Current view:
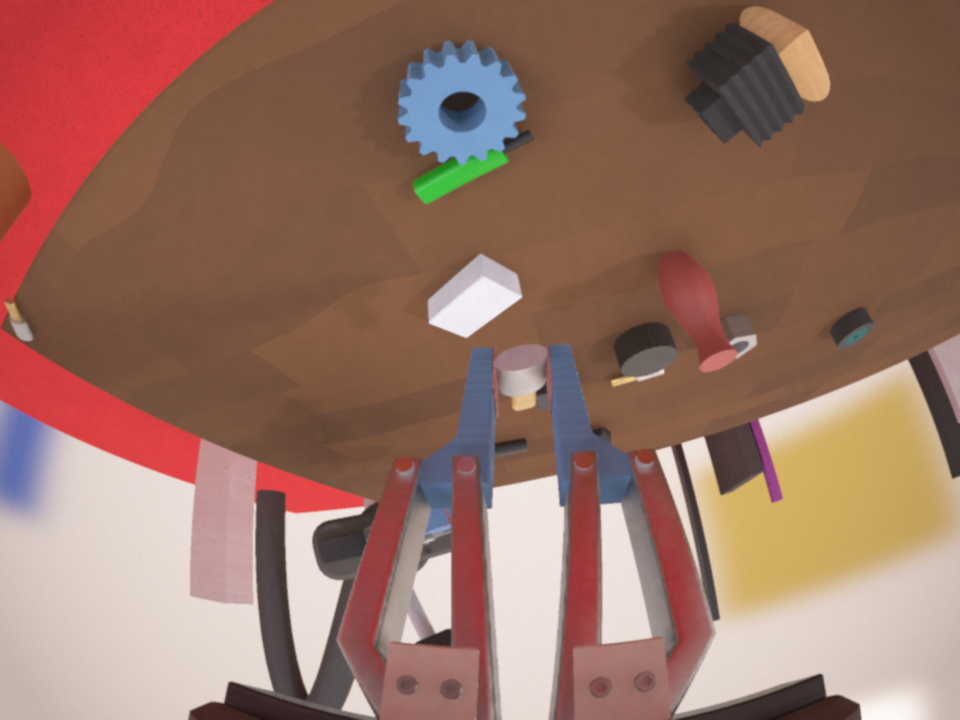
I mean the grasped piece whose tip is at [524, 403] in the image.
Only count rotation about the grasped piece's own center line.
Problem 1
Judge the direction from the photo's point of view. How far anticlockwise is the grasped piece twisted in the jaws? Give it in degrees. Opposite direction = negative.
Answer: 13
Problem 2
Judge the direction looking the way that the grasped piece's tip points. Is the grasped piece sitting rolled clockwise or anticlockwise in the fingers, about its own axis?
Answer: anticlockwise
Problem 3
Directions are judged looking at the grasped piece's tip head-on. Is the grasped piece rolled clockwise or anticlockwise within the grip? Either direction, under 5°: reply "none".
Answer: clockwise
